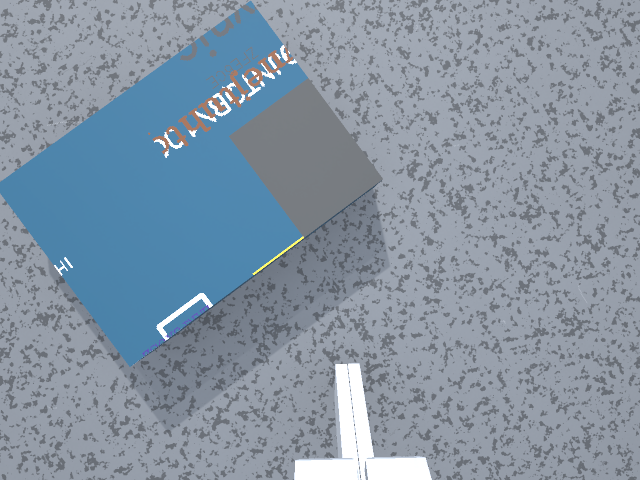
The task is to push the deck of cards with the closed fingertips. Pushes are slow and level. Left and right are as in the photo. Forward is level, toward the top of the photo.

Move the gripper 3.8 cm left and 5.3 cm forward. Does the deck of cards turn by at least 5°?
No.

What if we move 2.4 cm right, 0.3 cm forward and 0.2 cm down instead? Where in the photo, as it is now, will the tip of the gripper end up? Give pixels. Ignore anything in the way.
[418, 369]

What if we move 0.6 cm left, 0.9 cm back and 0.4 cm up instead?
[327, 415]

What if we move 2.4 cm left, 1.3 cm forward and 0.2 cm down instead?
[273, 338]
